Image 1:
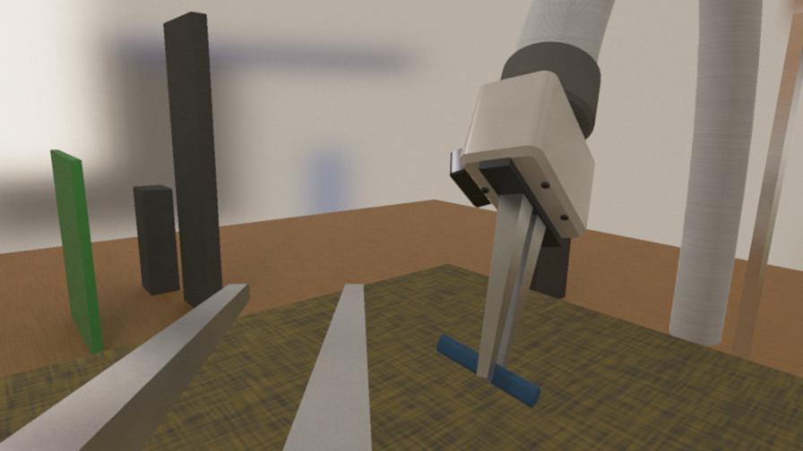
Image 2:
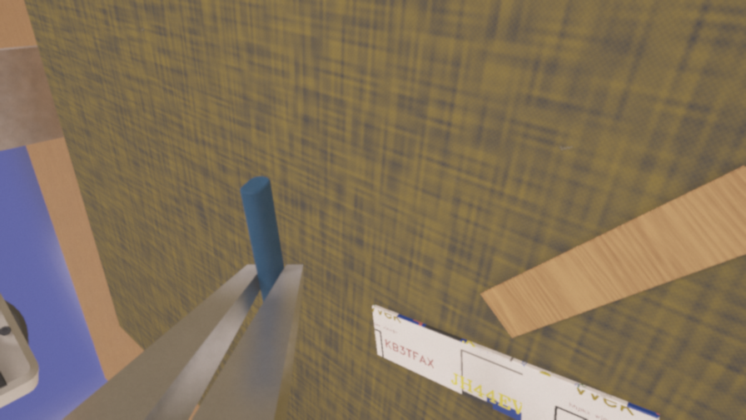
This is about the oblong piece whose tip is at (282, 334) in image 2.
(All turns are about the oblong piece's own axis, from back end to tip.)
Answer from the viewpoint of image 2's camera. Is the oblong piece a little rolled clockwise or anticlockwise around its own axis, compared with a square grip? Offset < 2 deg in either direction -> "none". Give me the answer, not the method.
clockwise
